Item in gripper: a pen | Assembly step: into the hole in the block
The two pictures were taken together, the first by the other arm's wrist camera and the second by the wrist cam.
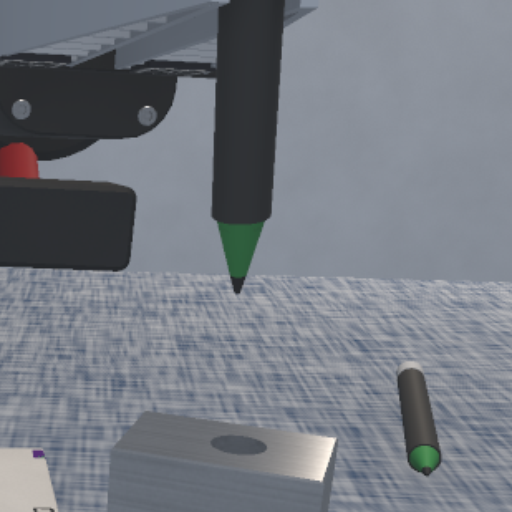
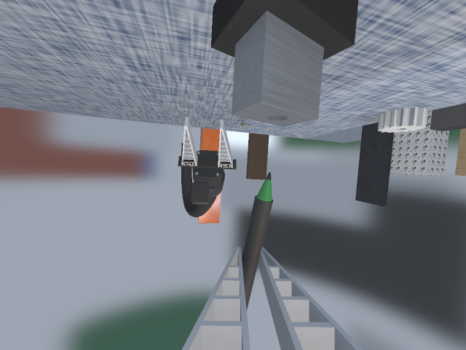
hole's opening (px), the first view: [238, 444]
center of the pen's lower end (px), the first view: [237, 293]
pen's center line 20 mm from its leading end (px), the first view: [242, 187]
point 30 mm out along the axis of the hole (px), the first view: [255, 291]
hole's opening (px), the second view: [277, 118]
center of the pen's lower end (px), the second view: [269, 172]
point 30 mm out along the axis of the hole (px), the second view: [273, 173]
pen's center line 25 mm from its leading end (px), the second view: [260, 214]
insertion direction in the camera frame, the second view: [0.06, -1.00, -0.05]
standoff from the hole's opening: 29 mm
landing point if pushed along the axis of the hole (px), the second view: [273, 116]
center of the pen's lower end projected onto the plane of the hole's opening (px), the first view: [222, 441]

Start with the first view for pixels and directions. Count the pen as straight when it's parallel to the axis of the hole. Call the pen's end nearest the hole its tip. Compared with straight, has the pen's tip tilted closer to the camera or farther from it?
Farther from the camera.

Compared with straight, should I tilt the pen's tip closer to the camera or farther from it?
Closer to the camera.

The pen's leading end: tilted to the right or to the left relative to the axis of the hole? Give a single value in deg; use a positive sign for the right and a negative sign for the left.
3

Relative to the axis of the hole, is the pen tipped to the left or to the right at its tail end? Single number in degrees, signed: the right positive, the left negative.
-3
